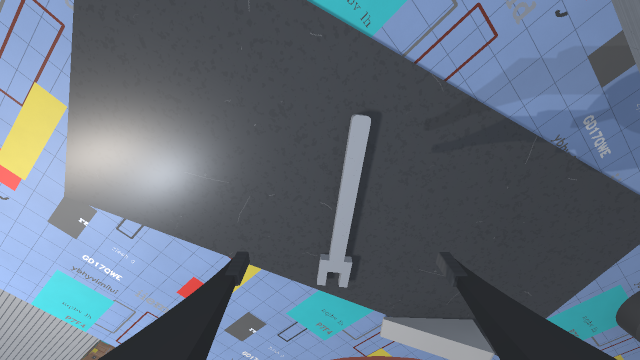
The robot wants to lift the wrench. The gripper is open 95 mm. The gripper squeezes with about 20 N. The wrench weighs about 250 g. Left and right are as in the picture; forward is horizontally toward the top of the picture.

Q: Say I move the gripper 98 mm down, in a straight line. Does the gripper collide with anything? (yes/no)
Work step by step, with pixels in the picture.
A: Path of the gripper's tip: [342, 257] to [333, 183]
Height above the table: 110 mm to 13 mm
Nothing is in the way.
Answer: no
